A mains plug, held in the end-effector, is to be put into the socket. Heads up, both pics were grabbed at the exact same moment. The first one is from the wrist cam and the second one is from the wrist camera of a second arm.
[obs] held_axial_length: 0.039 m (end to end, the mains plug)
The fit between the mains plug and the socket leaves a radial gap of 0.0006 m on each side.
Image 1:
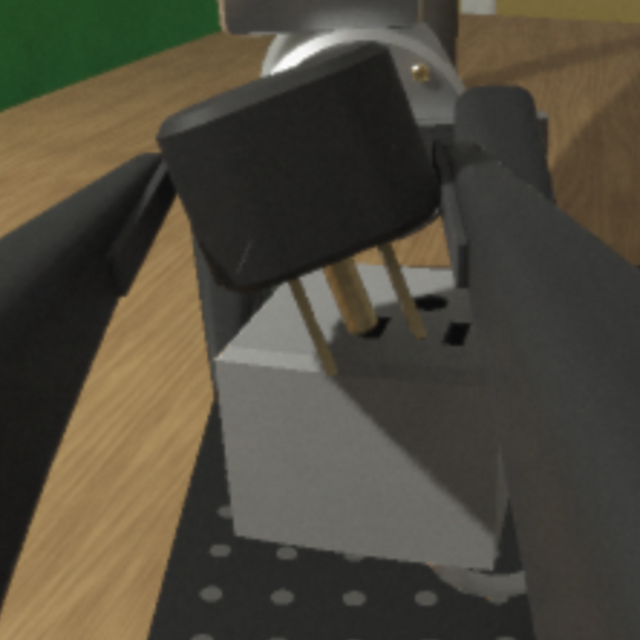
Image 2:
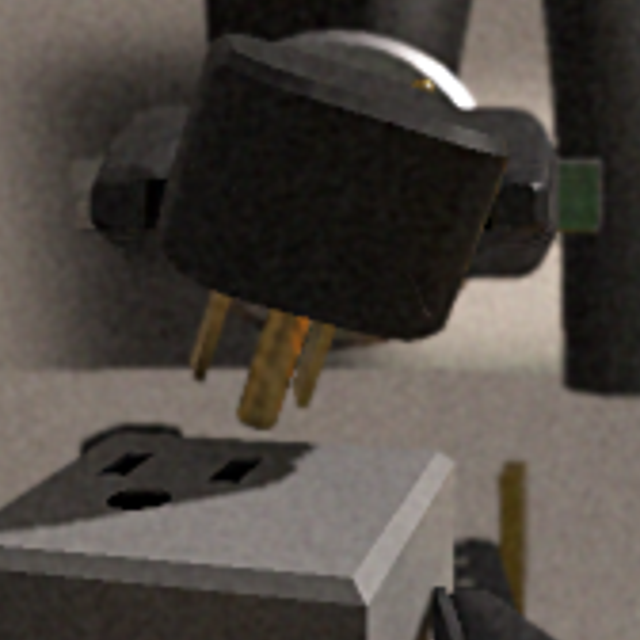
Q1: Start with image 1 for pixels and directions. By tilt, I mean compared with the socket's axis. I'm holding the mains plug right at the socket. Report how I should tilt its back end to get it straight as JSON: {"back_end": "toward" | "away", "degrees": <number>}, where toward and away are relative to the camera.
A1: {"back_end": "toward", "degrees": 5}

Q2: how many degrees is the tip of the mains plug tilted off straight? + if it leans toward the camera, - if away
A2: +5°
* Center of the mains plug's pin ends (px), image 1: (369, 340)
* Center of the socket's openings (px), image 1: (421, 317)
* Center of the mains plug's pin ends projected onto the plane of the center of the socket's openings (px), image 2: (252, 436)
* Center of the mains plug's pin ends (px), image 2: (251, 402)
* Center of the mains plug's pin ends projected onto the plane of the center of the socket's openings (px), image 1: (370, 365)

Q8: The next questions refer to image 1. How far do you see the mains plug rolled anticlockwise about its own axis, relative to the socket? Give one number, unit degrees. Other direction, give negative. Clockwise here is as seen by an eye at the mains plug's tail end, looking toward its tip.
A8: 24

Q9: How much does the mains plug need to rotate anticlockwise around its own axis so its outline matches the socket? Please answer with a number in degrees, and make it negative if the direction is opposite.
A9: -24
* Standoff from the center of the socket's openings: 0.004 m
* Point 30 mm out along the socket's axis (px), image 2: (144, 192)
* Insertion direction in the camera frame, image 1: [0.01, 0.98, 0.22]
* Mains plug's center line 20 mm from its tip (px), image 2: (304, 241)

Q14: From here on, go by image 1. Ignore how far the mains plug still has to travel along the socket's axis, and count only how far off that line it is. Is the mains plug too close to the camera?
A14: Yes.

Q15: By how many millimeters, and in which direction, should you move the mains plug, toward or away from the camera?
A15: 17 mm away from the camera
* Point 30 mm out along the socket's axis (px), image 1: (420, 131)

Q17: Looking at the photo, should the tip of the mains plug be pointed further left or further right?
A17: It should be pointed further left.

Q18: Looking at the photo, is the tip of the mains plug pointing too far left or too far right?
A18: It's pointing too far right.

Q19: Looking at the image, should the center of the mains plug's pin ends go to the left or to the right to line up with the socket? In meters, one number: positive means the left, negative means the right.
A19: -0.008

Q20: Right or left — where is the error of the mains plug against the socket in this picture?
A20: Left
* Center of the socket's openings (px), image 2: (161, 481)

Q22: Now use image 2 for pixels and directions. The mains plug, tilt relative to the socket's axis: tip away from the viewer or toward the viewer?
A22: Away

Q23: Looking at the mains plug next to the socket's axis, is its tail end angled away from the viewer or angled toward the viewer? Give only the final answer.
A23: Toward
